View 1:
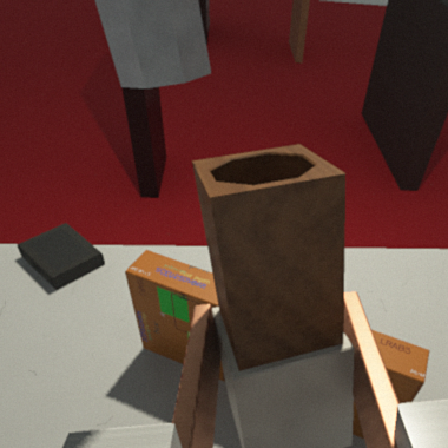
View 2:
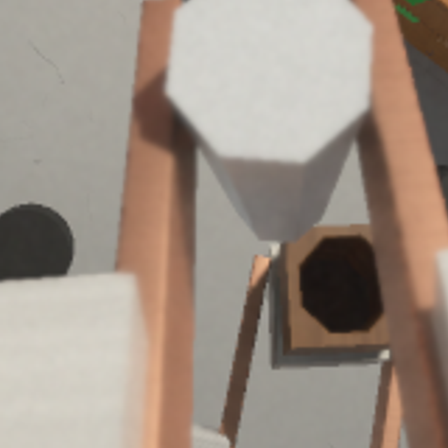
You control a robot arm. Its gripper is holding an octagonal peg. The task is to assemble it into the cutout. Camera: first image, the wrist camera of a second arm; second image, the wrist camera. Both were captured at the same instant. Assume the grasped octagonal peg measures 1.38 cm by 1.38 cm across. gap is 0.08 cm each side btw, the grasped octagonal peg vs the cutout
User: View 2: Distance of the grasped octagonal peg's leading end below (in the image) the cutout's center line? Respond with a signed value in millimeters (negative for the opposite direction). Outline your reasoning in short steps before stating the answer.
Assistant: Tip at (280, 197), cutout at (345, 283)
Gap along the axis ≈ 12.9 mm
Pushed straight in, it lands at (277, 211)
Its miss has a component of 72.0 px up in the image
Scale that way ≈ 6.04 px/mm
Offset = 72.0 / 6.04 = 11.9 mm
=> -11.9
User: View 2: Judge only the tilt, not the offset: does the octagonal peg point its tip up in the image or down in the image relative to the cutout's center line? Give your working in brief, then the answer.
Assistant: Tip at (280, 197)
50 mm back along its center line: (277, 153)
If it were straight, that would be at (298, 114)
The difference has a component of 38.3 px down in the image
At about 8.64 px/mm, that's 38.3 / 8.64 = 4.4 mm
Its back end leans asin(4.4 / 50) = 5° that way, so its tip points up in the image
=> up
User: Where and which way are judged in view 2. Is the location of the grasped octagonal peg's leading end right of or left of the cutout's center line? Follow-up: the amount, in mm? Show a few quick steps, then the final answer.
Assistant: Tip at (280, 197), cutout at (345, 283)
Gap along the axis ≈ 12.9 mm
Pushed straight in, it lands at (277, 211)
Its miss has a component of 67.2 px left
Scale that way ≈ 5.86 px/mm
Offset = 67.2 / 5.86 = 11.5 mm
=> 11.5 mm left
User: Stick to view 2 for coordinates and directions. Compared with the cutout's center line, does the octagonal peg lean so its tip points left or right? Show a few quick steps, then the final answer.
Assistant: Tip at (280, 197)
50 mm back along its center line: (277, 153)
If it were straight, that would be at (298, 114)
The difference has a component of 21.8 px left
At about 8.79 px/mm, that's 21.8 / 8.79 = 2.5 mm
Its back end leans asin(2.5 / 50) = 3° that way, so its tip points right
=> right
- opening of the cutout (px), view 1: (261, 166)
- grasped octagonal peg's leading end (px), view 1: (167, 76)
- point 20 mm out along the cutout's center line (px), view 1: (247, 14)
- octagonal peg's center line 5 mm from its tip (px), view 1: (158, 40)
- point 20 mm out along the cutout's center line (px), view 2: (359, 269)
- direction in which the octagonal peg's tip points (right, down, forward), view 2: [0.02, 0.32, 0.95]
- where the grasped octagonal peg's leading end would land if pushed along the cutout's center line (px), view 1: (183, 158)
